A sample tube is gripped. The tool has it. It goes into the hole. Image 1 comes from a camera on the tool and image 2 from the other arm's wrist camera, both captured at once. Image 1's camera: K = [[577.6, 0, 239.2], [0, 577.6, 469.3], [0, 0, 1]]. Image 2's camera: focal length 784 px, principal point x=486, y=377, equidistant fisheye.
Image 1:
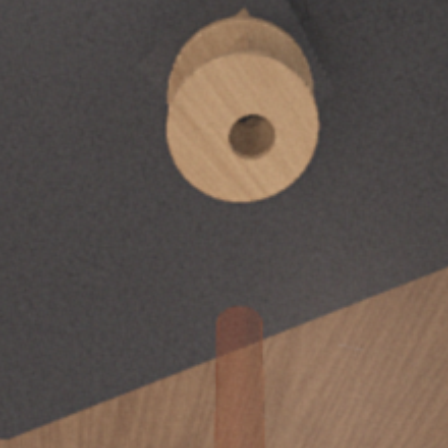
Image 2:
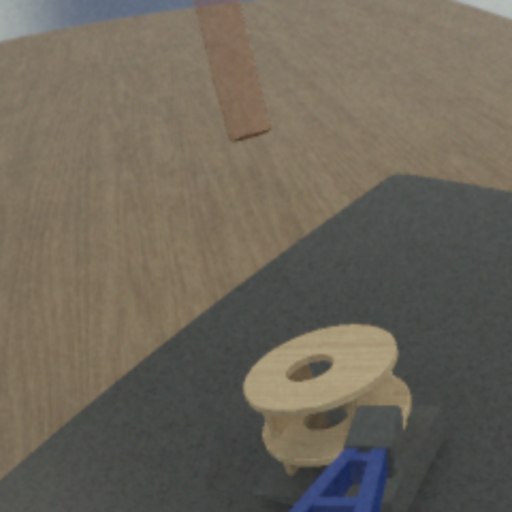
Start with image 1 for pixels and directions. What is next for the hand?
Swing the sample tube's back end 2.3 degrees right, pivoting on its tip. Move the sample tube 9 mm right and 8 mm to the near side. Then guide it straight in.

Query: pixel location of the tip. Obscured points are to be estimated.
x=239, y=319

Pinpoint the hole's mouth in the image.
x=251, y=137

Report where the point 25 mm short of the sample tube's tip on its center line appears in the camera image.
x=239, y=379

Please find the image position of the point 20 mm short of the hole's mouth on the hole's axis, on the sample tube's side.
x=254, y=169

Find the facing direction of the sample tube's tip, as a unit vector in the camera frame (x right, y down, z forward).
[0.00, -0.90, 0.43]

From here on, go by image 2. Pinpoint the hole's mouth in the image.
x=309, y=367

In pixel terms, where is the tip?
x=251, y=135

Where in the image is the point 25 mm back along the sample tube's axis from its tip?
x=233, y=68

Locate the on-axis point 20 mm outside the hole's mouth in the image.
x=294, y=322

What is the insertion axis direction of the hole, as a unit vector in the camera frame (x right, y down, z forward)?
[0.19, 0.84, 0.51]

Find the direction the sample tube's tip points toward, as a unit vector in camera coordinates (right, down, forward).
[0.18, 0.87, 0.47]

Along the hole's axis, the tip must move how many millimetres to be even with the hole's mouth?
90 mm

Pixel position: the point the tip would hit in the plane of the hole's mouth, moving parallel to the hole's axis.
x=318, y=352

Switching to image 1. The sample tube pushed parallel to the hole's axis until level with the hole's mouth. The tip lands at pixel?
x=231, y=156
